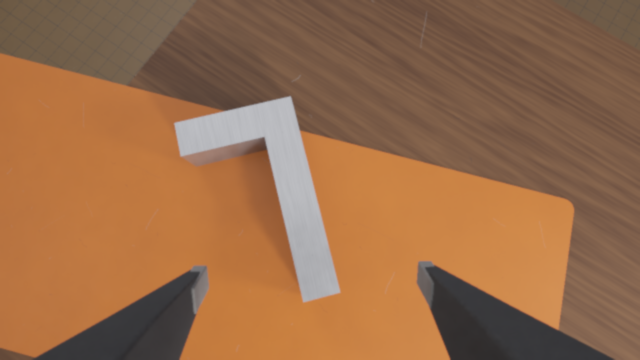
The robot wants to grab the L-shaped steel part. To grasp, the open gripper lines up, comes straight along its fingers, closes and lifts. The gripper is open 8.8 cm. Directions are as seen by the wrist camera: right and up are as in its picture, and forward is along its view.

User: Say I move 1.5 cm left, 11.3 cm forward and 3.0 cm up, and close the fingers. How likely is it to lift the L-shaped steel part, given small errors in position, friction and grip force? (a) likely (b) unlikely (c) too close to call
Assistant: c

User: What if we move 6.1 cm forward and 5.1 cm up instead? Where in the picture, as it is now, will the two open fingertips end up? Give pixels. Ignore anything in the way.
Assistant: (240, 161) and (388, 159)

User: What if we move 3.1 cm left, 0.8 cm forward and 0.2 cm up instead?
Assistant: (142, 266) and (341, 262)

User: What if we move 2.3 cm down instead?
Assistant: (208, 332) and (416, 327)

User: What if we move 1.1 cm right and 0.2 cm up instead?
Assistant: (233, 270) and (441, 266)
